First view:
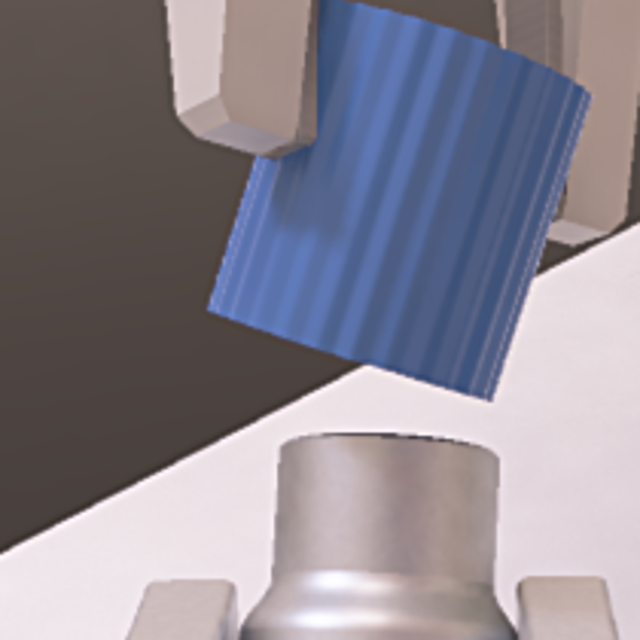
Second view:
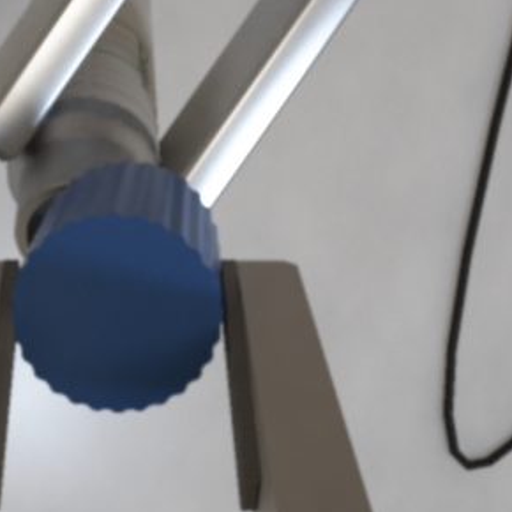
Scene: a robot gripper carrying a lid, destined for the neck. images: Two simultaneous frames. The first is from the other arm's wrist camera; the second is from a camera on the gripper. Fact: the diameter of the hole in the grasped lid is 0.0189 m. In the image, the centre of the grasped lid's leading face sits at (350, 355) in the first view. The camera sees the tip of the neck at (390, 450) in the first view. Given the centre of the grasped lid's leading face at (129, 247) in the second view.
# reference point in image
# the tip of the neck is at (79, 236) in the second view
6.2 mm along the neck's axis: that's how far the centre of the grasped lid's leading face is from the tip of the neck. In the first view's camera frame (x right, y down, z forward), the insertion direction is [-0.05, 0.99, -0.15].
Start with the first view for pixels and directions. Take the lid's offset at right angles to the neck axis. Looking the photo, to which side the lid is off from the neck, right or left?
Left

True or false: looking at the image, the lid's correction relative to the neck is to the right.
True

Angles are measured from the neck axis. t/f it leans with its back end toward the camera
true

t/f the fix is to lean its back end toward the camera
false

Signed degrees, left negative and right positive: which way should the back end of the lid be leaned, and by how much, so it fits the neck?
-15°

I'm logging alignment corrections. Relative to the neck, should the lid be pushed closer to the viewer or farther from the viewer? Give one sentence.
It should be pushed farther from the viewer.

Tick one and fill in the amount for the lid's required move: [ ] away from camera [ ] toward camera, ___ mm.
Away from camera, 6.2 mm
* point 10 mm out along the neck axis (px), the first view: (396, 326)
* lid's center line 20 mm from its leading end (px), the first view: (432, 104)
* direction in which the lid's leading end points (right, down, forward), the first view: [-0.31, 0.95, 0.06]
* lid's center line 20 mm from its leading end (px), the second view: (118, 302)
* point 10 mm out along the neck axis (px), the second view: (77, 283)
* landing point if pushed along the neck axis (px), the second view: (129, 219)
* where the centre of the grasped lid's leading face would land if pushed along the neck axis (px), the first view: (346, 435)

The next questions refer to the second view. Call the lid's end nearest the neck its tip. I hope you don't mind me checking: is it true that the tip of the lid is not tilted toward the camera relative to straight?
Yes
